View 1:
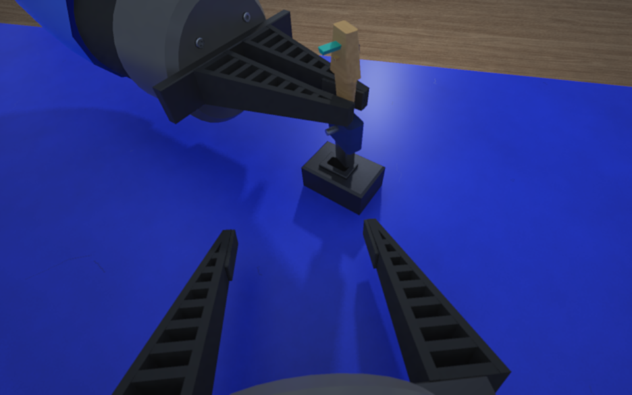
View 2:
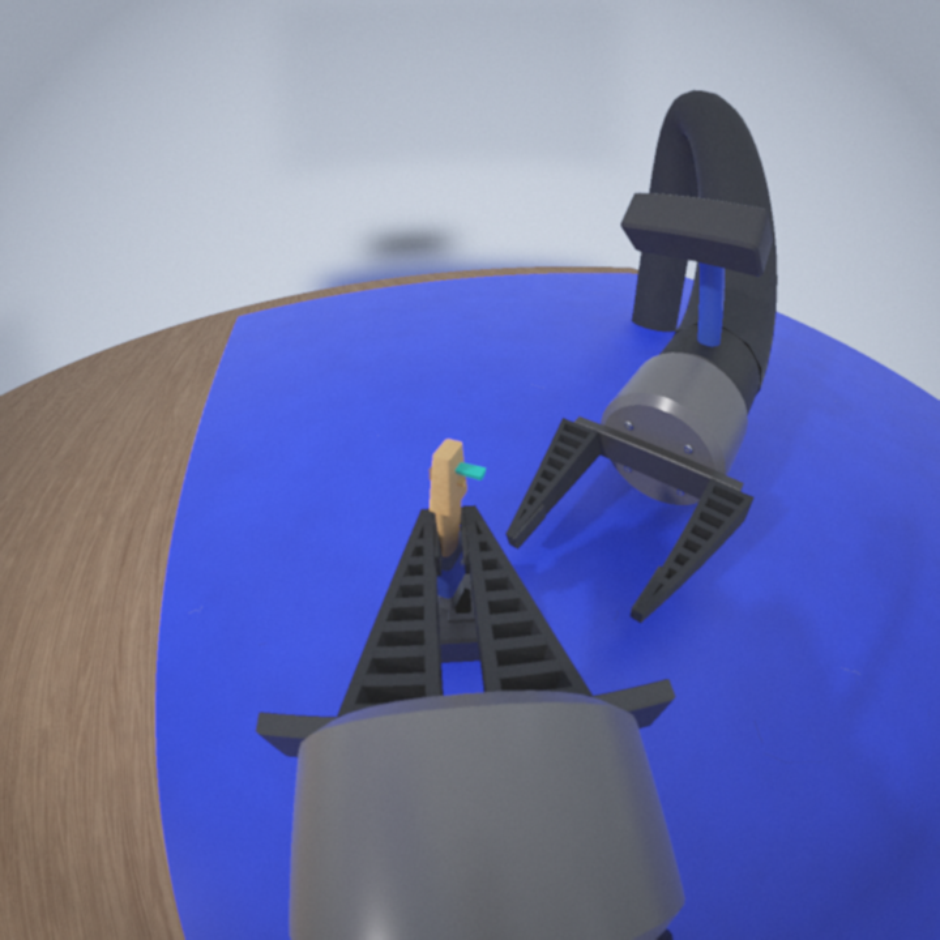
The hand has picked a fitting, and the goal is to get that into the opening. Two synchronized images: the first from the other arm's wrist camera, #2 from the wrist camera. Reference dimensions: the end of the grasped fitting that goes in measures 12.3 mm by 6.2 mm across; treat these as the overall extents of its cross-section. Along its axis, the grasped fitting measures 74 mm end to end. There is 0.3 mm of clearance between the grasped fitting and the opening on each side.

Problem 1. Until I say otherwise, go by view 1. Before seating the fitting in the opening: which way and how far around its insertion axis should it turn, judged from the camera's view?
counterclockwise 26°
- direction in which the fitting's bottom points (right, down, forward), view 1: [0.07, 0.59, 0.80]
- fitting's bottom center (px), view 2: (451, 598)
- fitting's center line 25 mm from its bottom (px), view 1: (345, 126)
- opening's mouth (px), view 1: (338, 164)
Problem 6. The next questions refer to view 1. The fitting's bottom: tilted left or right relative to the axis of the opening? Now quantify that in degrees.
1° right
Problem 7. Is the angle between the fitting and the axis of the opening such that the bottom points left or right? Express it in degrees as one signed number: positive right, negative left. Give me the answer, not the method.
1
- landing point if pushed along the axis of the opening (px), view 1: (344, 160)
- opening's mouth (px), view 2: (462, 600)
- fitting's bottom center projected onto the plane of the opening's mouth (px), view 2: (451, 598)
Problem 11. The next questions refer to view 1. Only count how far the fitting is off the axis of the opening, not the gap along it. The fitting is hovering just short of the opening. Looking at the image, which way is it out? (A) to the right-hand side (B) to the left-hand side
A
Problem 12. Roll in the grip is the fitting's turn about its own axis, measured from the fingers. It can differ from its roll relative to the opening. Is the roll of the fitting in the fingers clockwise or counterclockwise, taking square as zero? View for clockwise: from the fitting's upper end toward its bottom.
clockwise
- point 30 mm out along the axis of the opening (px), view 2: (461, 552)
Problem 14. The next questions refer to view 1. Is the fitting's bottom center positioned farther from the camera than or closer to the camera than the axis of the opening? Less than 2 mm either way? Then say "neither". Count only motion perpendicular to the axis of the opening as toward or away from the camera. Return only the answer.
farther
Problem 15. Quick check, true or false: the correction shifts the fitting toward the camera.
True
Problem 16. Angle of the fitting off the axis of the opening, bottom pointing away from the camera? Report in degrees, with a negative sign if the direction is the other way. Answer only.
1
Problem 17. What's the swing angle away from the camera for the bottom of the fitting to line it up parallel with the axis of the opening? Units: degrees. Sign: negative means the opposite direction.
-1
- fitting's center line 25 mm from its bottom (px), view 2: (450, 559)
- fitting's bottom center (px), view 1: (344, 159)
